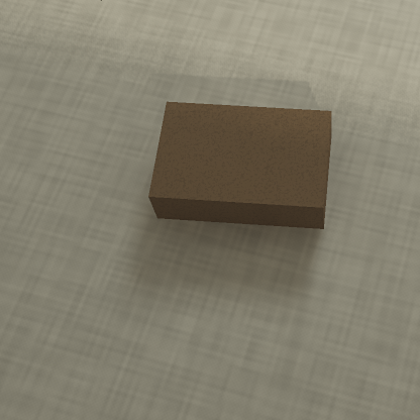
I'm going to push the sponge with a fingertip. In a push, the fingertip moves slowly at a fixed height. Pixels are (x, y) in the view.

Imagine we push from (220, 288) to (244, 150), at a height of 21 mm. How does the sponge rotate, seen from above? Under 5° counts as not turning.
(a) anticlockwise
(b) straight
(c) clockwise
b
